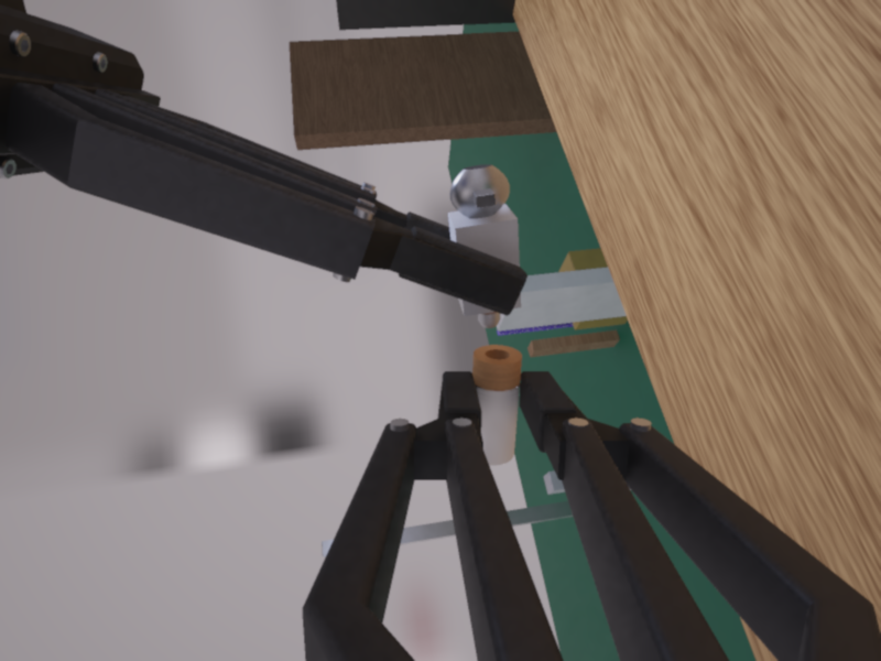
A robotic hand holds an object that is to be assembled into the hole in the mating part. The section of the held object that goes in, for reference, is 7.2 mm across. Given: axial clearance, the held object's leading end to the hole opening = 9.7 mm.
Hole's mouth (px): (497,354)
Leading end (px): (489,324)
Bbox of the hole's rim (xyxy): [485, 349, 510, 359]
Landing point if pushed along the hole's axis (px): (488,351)
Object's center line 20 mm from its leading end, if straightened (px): (493,263)
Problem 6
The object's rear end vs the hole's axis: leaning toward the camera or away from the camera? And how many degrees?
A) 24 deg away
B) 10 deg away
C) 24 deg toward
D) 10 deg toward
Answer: D
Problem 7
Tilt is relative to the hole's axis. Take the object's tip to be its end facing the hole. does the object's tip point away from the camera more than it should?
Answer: yes
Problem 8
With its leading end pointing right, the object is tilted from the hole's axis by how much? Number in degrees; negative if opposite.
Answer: 6
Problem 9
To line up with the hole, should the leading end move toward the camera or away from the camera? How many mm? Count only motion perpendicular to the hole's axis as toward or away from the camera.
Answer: 1.7 mm toward
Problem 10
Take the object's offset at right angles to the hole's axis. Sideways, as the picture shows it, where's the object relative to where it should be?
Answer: Too far left
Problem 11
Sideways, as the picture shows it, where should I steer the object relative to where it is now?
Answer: Further right
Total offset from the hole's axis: 3.6 mm
